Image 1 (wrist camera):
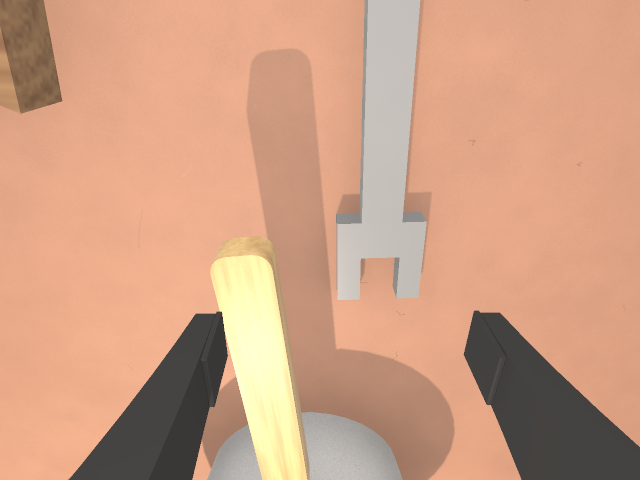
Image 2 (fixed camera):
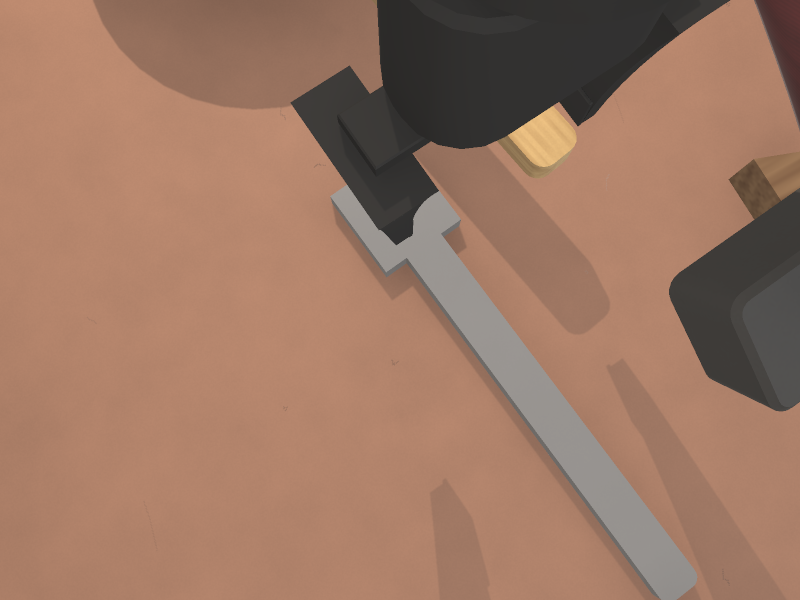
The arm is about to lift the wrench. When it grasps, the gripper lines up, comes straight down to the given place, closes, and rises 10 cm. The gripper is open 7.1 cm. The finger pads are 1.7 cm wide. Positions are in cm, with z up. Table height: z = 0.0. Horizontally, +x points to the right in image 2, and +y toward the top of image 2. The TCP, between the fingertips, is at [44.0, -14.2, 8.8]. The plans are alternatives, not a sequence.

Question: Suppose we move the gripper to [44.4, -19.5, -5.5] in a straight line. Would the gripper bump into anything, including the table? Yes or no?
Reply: Yes

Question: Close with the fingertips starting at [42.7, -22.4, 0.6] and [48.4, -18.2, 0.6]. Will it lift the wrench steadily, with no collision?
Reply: Yes.

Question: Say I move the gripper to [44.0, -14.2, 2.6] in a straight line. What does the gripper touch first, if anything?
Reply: The pan
